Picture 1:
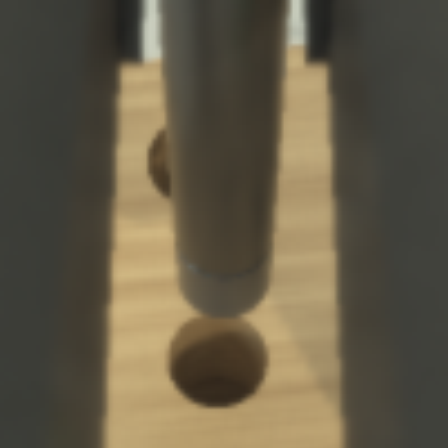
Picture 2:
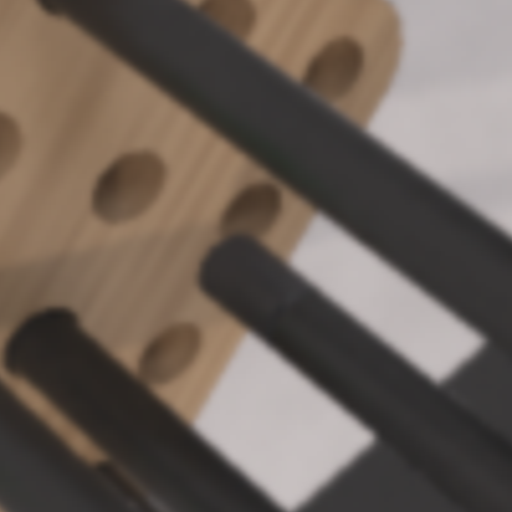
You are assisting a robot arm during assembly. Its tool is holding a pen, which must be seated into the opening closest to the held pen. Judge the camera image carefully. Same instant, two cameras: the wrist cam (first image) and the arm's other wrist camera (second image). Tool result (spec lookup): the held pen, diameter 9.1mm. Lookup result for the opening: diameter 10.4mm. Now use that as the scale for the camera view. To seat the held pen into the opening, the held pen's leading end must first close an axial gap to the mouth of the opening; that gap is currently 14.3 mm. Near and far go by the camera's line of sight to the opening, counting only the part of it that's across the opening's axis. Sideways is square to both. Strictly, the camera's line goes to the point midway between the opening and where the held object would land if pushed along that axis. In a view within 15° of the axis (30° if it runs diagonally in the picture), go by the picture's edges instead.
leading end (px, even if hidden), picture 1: x=224, y=277
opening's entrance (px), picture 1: x=217, y=359
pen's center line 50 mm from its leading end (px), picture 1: x=224, y=65
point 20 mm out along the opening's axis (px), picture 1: x=217, y=302
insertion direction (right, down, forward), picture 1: [0.00, 0.53, 0.85]
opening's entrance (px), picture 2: x=129, y=187
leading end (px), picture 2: x=223, y=260
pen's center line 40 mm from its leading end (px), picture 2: x=455, y=449
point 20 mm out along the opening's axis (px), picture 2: x=235, y=273
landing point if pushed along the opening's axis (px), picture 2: x=150, y=200
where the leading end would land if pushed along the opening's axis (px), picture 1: x=224, y=319
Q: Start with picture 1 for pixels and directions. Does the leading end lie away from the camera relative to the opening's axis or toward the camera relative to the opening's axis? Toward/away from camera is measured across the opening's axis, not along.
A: away
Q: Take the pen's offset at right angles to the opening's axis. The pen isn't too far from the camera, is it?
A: Yes, it is.
